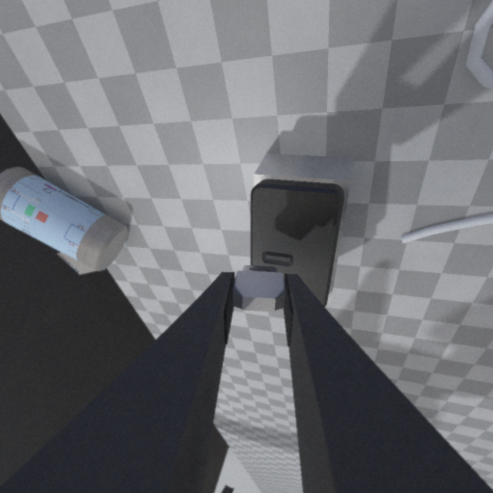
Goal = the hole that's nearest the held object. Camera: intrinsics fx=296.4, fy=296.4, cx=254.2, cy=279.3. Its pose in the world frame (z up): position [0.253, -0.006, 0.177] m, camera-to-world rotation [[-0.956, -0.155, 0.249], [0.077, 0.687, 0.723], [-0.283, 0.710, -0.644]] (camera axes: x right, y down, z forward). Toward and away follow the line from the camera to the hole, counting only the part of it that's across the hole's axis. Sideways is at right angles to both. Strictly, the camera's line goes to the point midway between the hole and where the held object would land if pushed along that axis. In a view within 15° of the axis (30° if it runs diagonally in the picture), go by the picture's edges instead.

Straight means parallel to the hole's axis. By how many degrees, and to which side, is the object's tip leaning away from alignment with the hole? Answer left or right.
11.9 degrees, left
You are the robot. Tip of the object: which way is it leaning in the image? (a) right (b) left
b
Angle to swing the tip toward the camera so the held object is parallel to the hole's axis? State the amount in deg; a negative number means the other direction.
11.0
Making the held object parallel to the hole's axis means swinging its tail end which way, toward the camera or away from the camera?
Away
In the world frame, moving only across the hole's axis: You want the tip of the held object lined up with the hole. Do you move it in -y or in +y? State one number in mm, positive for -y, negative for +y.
-0.3
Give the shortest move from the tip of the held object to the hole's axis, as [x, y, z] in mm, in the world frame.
[-5.2, 0.3, 0.1]
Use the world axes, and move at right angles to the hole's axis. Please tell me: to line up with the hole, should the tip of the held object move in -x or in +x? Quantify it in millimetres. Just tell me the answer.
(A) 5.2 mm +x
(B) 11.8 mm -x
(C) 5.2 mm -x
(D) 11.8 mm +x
C
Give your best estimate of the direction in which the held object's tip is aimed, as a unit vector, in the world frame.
[0.26, 0.36, -0.90]
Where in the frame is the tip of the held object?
(259, 272)
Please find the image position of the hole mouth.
(277, 258)
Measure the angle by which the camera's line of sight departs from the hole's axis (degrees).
28.6
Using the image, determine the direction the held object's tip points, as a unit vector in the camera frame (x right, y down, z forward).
[0.03, -0.43, 0.90]
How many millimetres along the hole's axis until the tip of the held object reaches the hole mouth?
19.4 mm
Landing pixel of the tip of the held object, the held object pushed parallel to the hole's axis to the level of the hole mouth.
(268, 257)
